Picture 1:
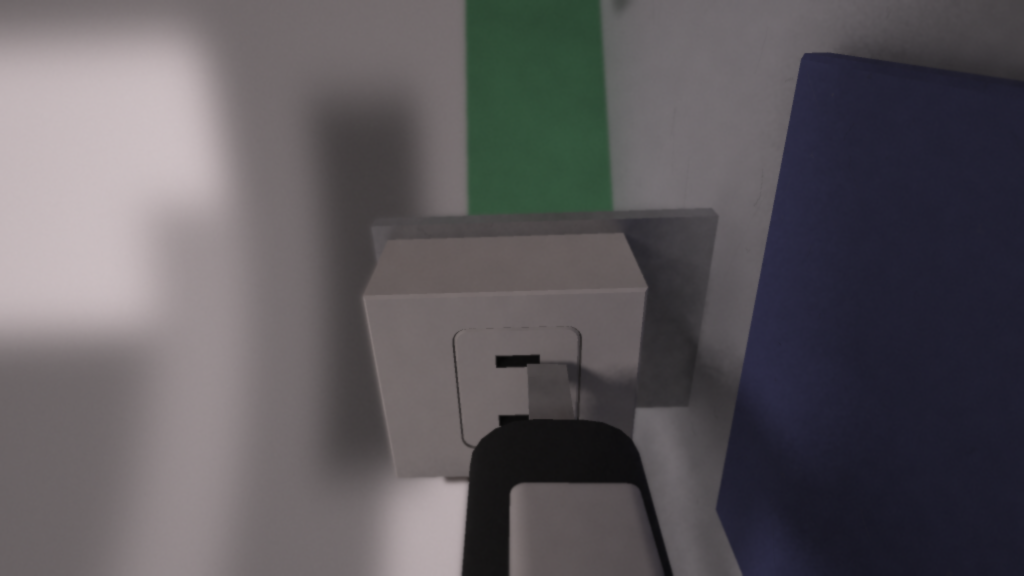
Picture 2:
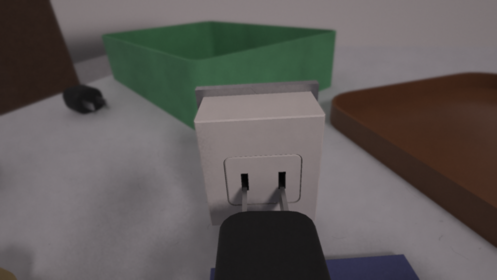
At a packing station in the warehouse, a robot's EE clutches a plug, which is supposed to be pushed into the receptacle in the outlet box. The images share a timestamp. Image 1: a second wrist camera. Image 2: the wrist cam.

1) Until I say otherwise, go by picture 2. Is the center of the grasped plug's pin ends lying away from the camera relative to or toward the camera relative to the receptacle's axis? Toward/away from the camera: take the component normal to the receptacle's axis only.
away

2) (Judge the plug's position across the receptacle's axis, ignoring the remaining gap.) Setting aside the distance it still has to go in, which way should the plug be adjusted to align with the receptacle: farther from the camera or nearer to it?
Nearer
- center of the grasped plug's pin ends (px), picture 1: (544, 397)
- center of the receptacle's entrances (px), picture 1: (518, 391)
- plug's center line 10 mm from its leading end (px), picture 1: (548, 439)
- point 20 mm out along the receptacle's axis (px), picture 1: (521, 485)
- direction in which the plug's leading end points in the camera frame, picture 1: [-0.01, -0.48, 0.88]
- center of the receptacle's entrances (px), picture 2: (263, 181)
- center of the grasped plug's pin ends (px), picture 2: (263, 193)
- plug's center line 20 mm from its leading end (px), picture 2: (267, 240)
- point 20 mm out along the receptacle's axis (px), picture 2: (267, 225)
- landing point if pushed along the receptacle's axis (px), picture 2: (263, 191)
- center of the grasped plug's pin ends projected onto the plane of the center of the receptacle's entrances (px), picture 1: (544, 392)

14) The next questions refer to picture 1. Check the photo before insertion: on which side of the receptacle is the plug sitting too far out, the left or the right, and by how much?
The right, 4.3 mm
